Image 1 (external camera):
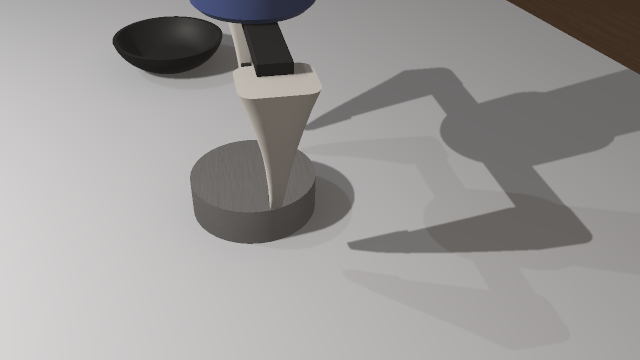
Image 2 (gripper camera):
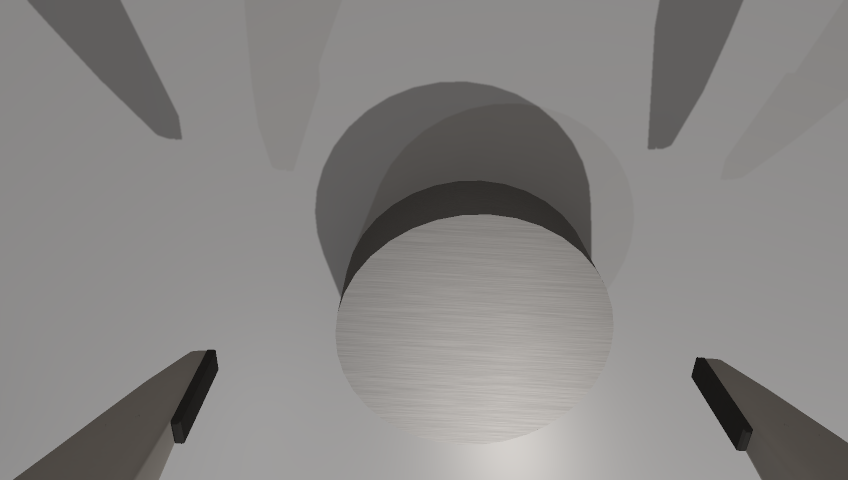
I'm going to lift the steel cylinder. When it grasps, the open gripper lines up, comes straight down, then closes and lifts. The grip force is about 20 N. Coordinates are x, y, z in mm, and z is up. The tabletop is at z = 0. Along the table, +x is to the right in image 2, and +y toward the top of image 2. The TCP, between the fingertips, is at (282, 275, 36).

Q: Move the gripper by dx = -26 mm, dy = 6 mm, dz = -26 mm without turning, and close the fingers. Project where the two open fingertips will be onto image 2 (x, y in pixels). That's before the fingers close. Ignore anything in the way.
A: (142, 278) and (556, 285)

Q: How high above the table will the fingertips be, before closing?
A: 10 mm

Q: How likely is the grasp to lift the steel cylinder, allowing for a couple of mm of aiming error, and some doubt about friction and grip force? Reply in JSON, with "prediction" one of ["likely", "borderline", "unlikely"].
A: {"prediction": "unlikely"}

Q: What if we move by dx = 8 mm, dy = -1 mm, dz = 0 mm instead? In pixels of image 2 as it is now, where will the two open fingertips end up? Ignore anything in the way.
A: (255, 362) and (728, 369)

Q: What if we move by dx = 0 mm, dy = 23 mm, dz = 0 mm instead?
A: (200, 265) and (714, 274)

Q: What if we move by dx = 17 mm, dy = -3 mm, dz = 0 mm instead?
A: (295, 370) and (764, 377)

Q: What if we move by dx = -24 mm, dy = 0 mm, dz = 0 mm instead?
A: (107, 359) and (584, 366)
